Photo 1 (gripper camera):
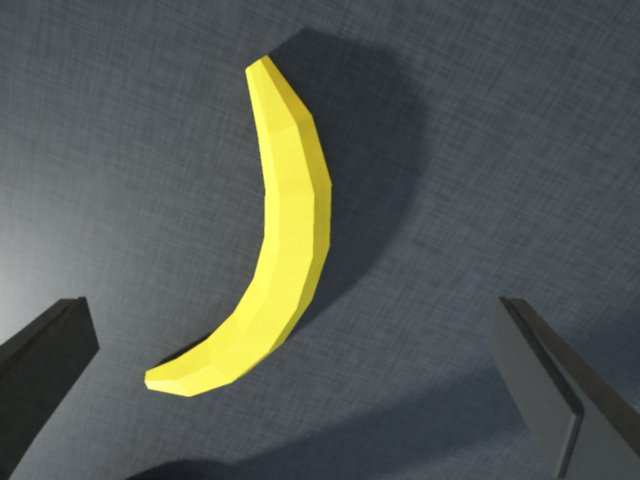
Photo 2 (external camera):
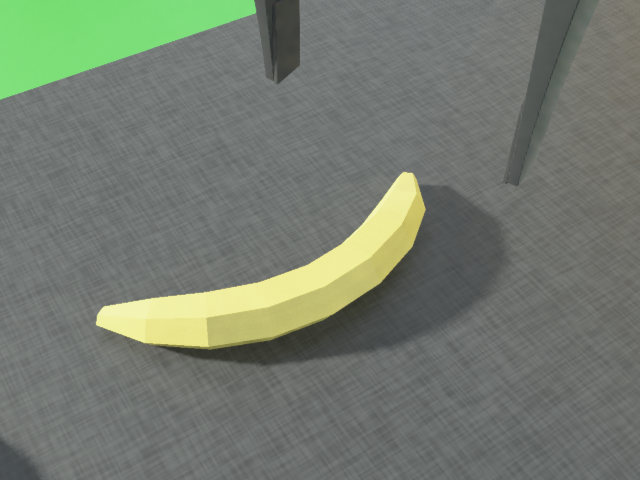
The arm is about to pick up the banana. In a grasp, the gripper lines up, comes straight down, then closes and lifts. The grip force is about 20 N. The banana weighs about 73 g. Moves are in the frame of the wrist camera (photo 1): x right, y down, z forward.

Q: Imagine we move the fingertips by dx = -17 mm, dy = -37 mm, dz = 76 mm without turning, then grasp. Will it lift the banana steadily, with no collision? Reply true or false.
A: true

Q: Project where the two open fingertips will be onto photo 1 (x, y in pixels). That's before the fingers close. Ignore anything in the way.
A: [144, 204] and [385, 203]

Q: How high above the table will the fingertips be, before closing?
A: 9 mm

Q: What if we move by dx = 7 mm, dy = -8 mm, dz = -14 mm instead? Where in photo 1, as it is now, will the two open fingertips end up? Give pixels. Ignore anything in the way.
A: [93, 298] and [548, 298]

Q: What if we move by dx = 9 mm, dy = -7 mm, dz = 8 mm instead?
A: [139, 293] and [511, 293]

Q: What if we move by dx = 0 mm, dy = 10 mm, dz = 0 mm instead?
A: [94, 360] and [492, 361]

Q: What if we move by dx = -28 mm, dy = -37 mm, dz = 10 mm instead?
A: [14, 187] and [378, 185]

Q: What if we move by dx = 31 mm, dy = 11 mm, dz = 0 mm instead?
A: [213, 364] and [614, 366]

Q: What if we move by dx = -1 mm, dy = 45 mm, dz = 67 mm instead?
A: [173, 402] and [426, 404]
